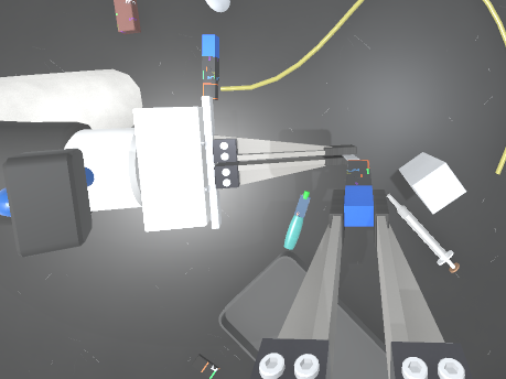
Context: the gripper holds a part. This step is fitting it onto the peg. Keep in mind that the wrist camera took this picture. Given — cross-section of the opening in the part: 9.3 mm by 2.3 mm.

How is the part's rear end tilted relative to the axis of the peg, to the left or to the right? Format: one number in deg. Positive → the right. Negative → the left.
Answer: -10

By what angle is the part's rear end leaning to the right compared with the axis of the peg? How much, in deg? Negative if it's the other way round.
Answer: -10

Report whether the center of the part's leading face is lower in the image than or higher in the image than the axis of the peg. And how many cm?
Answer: 0.0 cm

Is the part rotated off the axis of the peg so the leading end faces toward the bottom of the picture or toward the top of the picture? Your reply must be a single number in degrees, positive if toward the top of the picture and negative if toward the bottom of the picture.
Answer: 12

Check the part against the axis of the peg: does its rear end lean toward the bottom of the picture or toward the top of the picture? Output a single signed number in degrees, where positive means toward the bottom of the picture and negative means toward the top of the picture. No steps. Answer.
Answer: 12
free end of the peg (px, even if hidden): (353, 160)
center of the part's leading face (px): (358, 164)
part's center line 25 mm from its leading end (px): (358, 179)
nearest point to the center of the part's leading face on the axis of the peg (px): (358, 164)
